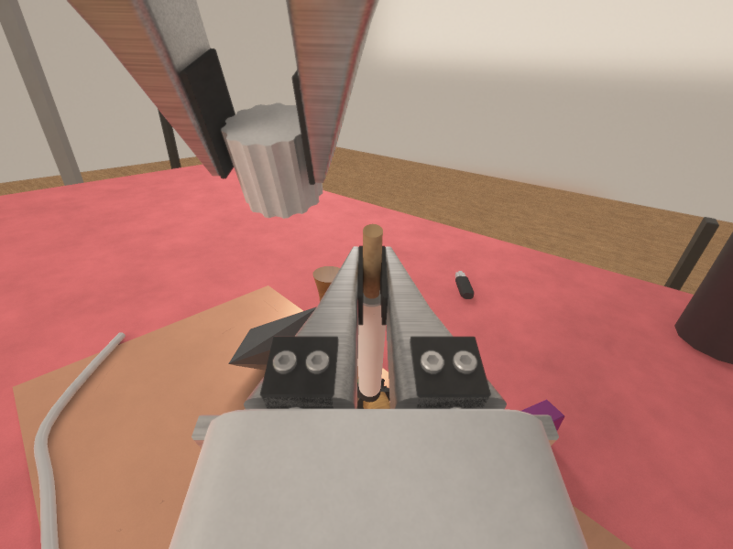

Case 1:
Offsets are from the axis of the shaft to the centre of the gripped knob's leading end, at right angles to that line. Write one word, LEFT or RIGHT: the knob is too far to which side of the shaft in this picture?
LEFT
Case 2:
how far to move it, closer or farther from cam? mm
closer, 6.7 mm
